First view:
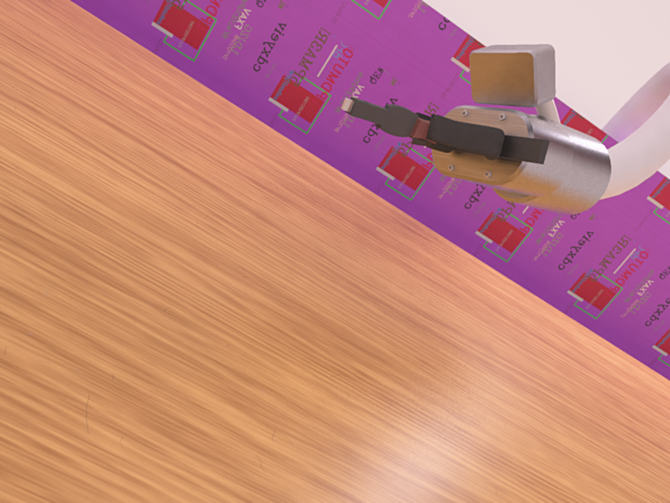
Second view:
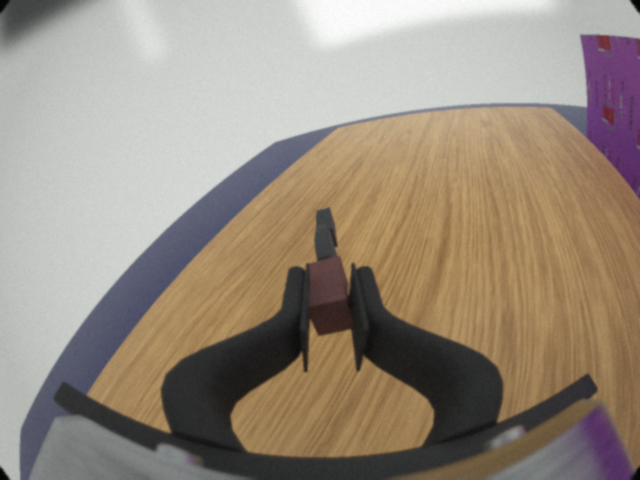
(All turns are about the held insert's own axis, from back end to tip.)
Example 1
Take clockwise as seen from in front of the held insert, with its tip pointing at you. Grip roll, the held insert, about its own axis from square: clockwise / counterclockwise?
clockwise
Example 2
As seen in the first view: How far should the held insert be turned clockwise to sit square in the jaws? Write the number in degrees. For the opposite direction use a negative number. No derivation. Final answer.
-17.0
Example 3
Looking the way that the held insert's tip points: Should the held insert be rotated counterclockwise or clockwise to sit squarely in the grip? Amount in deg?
17.0 deg clockwise
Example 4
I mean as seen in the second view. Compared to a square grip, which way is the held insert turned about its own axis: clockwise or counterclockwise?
counterclockwise
